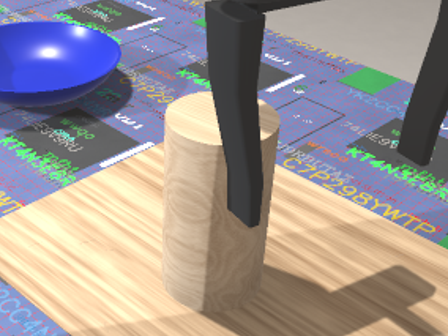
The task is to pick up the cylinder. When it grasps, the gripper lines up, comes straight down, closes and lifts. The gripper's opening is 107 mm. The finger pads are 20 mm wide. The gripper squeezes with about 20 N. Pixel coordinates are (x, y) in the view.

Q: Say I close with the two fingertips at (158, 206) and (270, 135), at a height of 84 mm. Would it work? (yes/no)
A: yes
